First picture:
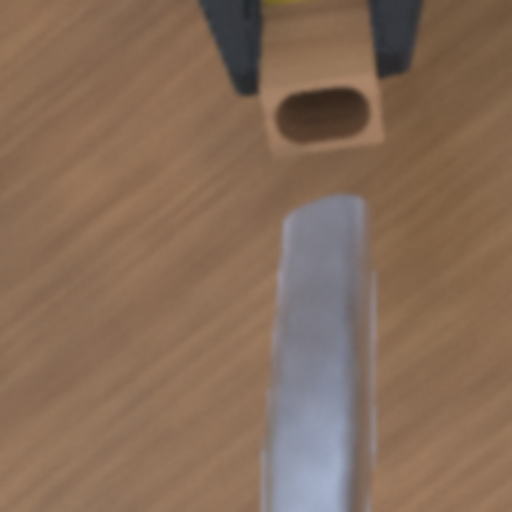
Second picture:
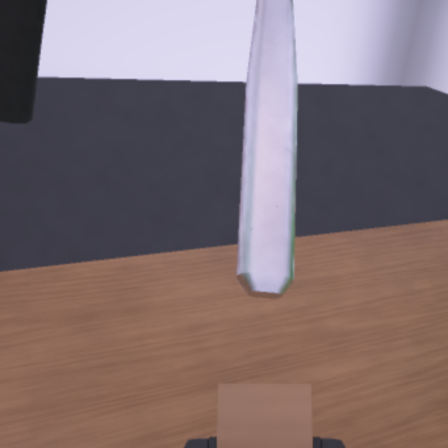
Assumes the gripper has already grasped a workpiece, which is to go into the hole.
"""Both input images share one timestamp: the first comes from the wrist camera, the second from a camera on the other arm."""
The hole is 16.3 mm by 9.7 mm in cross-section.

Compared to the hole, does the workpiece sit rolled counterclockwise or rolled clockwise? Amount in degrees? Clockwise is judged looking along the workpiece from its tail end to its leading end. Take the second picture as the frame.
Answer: counterclockwise, 10°
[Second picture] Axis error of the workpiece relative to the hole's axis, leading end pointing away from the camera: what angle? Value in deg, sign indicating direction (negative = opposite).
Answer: 2
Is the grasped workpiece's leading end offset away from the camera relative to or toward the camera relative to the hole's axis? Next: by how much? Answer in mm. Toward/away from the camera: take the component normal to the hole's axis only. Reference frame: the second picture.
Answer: away, 4.4 mm
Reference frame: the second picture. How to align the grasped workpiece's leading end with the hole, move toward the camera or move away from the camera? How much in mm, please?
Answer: toward, 4.4 mm
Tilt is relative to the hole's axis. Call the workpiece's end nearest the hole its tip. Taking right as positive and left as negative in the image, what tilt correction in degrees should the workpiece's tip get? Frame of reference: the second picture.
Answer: 2°
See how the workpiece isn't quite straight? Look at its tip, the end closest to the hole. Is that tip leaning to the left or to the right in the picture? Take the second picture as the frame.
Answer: Left
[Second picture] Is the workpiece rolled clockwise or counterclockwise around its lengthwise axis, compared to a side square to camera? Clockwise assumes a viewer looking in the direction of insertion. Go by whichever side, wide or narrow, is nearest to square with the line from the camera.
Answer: counterclockwise
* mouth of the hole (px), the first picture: (322, 115)
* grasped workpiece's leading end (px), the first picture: (328, 210)
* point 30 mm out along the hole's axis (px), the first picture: (325, 204)
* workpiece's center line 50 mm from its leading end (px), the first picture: (320, 399)
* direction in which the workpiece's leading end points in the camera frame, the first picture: [0.03, -0.59, 0.81]
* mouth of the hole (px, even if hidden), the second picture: (264, 390)
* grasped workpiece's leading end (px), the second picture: (264, 295)
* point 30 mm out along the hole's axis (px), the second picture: (264, 265)
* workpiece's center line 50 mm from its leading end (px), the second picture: (270, 117)
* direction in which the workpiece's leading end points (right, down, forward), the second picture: [-0.03, 0.95, -0.32]
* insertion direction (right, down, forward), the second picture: [0.00, 0.94, -0.35]
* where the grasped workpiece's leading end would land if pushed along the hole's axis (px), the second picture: (264, 394)
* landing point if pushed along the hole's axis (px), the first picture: (326, 139)
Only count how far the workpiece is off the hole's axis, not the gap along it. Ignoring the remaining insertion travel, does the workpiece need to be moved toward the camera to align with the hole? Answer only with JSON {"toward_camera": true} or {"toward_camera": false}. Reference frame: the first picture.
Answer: {"toward_camera": true}
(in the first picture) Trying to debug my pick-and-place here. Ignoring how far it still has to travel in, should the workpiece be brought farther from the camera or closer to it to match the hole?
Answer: Closer
